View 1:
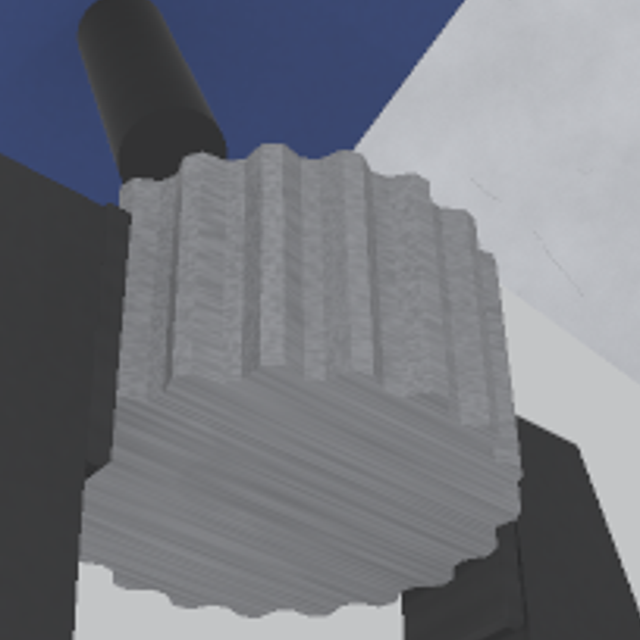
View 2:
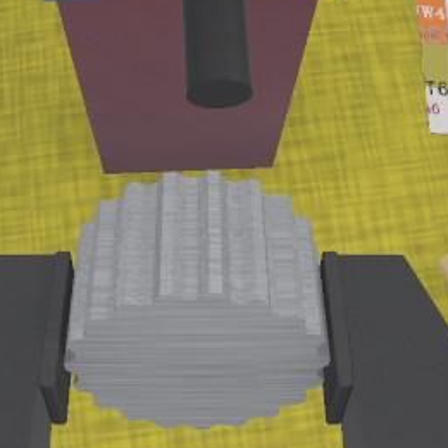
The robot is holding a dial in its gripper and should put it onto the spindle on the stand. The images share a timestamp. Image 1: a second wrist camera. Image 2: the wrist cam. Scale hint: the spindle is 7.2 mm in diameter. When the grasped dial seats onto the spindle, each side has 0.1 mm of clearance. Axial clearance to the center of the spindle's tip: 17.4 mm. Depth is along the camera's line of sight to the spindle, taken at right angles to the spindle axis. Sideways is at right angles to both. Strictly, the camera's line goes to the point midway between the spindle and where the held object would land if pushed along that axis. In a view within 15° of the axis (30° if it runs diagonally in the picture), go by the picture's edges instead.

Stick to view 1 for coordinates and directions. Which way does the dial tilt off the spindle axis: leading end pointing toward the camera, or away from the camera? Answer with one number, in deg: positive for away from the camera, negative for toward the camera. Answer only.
-16
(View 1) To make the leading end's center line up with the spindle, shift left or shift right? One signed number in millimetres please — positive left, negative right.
2.4
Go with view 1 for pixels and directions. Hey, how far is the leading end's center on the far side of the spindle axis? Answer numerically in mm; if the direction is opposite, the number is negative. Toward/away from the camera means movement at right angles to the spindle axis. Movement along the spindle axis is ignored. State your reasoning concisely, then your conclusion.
View 1: leading end at (279, 298), spindle at (172, 158)
View 2: leading end at (196, 255), spindle at (219, 94)
Let g be the gap along the axis, d the offset away from view 1's camera, and s the offset to the right in view 1
s ≈ 2.4 mm
In view 1 it looks 9.4 mm out along the axis: 0.43 g + 0.9 d - 0.03 s = 9.4
In view 2 it looks 15.9 mm out along the axis: 0.9 g - 0.26 d + 0.35 s = 15.9
Solving: g = 17.4 mm, d = 2.2 mm
Final answer: 2.2
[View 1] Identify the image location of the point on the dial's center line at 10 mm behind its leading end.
(279, 449)
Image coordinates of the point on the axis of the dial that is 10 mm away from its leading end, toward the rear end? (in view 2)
(196, 338)
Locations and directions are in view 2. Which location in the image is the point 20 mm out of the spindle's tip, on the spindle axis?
(230, 277)
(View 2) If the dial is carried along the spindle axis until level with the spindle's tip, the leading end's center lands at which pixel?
(189, 98)
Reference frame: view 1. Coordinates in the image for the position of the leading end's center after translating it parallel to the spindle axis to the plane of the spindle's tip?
(218, 171)
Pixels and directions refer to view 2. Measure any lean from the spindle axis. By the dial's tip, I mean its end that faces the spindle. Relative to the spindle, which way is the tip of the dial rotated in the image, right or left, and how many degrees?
Right, 2 degrees
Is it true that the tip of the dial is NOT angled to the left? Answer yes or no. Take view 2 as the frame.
yes
